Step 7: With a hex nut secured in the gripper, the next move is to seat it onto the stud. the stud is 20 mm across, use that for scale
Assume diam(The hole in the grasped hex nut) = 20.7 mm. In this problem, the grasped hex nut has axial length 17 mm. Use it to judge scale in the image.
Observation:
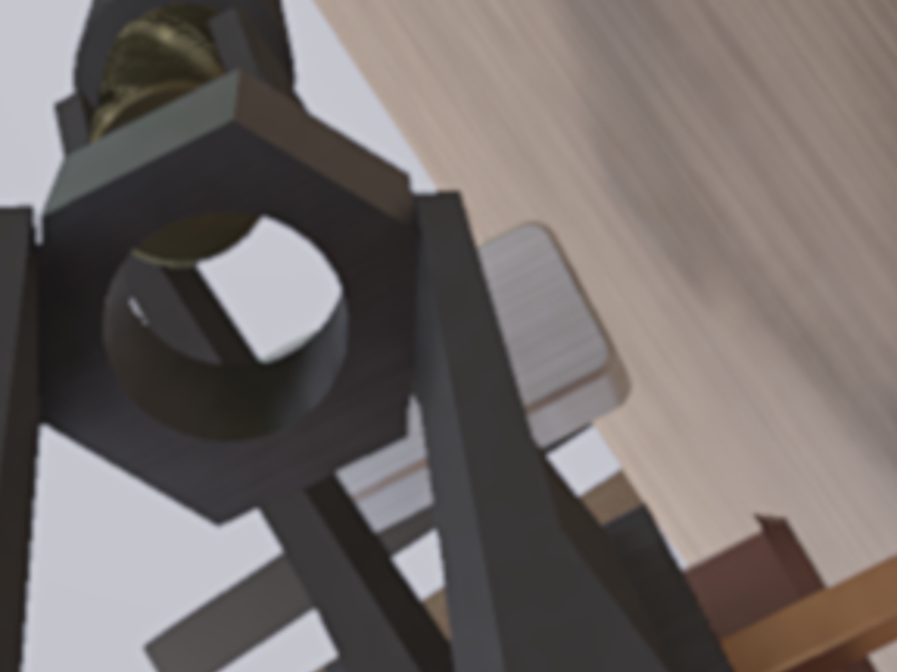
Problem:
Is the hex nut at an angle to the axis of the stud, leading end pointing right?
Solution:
Yes
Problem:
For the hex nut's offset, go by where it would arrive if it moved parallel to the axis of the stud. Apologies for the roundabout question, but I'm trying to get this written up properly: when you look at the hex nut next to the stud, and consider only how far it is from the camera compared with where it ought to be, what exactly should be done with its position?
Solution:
Move it closer to the camera
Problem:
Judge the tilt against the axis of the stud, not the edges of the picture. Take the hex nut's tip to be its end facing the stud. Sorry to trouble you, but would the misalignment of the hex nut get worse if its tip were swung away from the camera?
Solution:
No
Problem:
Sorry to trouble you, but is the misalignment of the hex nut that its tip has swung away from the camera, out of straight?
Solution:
No
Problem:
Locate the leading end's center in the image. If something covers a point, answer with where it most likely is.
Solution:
(232, 260)
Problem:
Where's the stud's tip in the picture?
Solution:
(179, 176)
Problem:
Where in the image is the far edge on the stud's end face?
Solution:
(179, 262)
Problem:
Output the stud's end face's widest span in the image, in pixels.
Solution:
179 px
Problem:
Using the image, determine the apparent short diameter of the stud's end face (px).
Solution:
172 px
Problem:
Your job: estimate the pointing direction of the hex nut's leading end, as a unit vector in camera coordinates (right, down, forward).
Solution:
[0.02, -0.22, 0.98]
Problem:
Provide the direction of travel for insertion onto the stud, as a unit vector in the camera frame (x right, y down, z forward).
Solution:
[-0.03, -0.17, 0.98]
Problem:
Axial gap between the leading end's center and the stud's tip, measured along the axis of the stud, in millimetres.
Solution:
Hard to tell when looking along the axis: about 4 to 27 mm. A side view would settle it.
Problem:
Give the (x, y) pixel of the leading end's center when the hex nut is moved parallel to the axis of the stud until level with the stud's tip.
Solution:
(230, 208)
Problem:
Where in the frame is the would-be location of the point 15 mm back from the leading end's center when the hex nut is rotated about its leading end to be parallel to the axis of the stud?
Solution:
(235, 312)
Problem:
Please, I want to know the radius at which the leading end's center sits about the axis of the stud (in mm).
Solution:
6 mm
